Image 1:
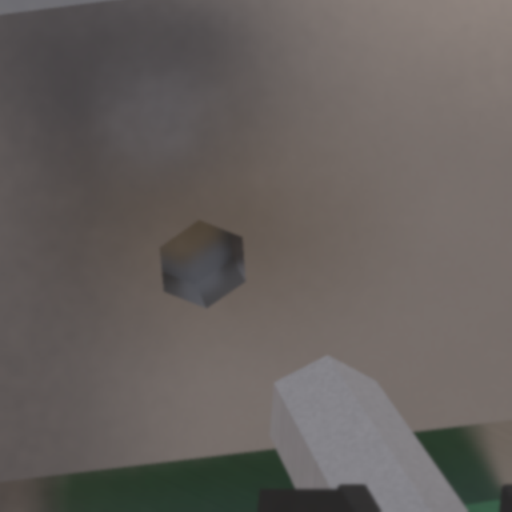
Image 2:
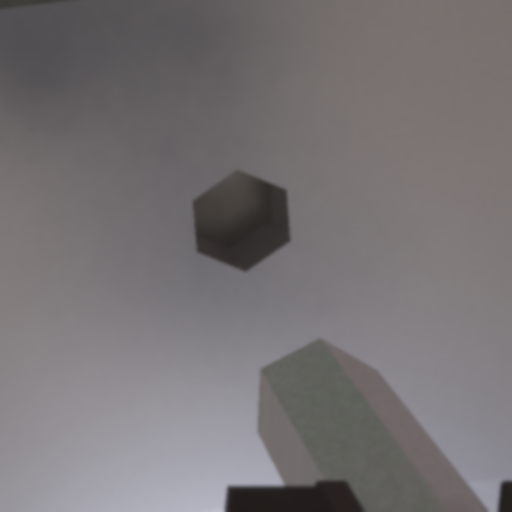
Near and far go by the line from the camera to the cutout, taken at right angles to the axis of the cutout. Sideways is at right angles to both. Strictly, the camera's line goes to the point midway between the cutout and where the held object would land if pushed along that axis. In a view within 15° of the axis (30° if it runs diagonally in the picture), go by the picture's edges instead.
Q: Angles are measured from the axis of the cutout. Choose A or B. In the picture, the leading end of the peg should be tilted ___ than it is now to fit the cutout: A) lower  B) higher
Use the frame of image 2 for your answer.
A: B
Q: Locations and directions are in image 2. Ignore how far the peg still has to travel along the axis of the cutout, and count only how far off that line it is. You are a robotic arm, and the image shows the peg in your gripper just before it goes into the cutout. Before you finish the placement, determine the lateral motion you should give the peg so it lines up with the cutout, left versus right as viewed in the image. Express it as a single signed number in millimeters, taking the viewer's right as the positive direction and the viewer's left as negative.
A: +3.4 mm
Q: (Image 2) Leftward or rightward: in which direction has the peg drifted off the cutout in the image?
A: Leftward
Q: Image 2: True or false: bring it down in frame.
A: False
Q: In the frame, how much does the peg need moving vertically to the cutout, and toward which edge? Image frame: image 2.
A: 2.1 mm, toward the top edge
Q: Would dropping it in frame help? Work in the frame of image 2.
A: No
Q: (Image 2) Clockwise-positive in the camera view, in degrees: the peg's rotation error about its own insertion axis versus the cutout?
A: 7°
